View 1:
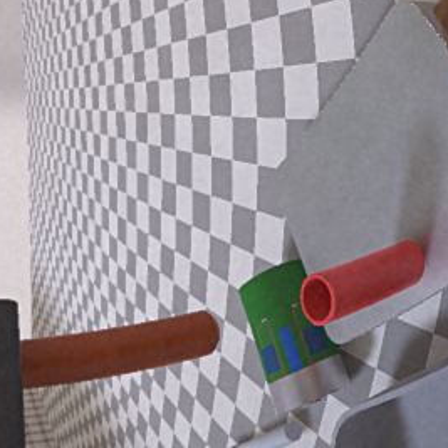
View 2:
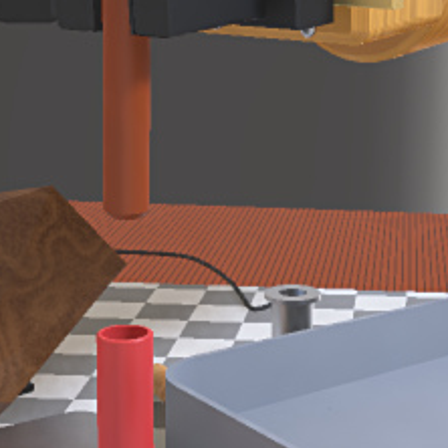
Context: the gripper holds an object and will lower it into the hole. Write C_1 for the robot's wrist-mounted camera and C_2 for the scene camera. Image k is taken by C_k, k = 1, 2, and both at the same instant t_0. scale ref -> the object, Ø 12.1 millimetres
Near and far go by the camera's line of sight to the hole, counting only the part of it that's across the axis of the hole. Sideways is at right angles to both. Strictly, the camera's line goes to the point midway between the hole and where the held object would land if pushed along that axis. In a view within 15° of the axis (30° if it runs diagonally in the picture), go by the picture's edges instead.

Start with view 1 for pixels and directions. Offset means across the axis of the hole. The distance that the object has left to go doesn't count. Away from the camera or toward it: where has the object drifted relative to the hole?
Away from it
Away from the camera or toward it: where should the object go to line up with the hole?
Toward it
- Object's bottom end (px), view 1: (212, 330)
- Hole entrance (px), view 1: (316, 299)
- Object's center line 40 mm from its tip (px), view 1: (56, 360)
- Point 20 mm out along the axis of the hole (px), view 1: (259, 318)
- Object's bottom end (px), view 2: (126, 216)
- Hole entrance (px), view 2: (124, 332)
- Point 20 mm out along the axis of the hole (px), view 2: (124, 261)
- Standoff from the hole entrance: 33.1 mm
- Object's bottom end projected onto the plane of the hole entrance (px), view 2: (127, 335)
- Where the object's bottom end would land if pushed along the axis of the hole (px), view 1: (311, 301)
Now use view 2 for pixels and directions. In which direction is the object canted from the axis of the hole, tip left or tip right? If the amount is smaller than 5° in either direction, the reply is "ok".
ok
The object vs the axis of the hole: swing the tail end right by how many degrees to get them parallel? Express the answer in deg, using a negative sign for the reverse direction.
0
